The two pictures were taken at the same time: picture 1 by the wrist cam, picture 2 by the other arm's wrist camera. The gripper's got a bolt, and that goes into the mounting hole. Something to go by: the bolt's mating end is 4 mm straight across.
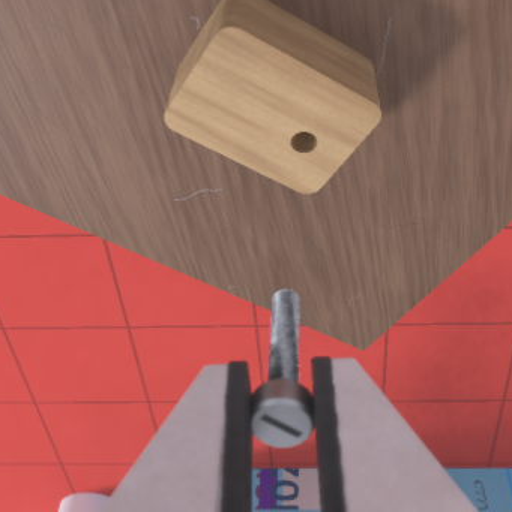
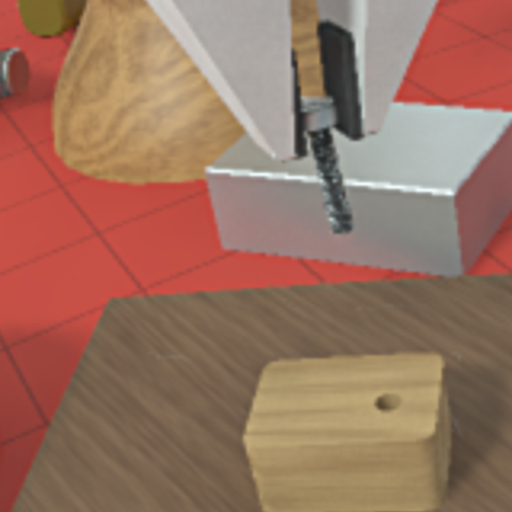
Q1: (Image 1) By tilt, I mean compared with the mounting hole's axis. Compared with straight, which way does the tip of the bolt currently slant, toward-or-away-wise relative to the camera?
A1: Away from the camera
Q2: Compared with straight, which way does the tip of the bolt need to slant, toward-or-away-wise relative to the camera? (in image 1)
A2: Toward the camera
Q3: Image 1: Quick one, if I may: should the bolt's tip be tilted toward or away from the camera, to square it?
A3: Toward
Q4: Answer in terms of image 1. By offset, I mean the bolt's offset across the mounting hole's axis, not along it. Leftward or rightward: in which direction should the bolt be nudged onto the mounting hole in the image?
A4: Rightward
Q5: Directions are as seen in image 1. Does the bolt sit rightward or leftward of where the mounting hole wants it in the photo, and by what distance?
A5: Leftward, 2.8 mm
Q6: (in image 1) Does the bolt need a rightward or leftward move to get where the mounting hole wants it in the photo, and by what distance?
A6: Rightward, 2.8 mm
